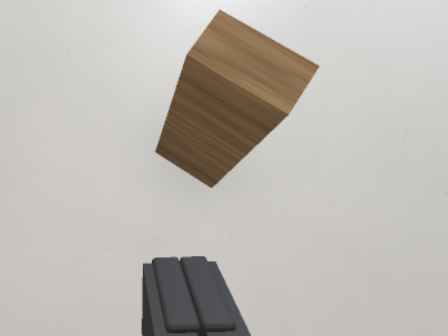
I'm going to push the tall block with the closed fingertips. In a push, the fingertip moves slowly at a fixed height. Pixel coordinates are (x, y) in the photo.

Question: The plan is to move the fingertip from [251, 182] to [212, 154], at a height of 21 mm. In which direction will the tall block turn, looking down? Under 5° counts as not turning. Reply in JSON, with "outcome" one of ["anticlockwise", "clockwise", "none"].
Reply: {"outcome": "none"}
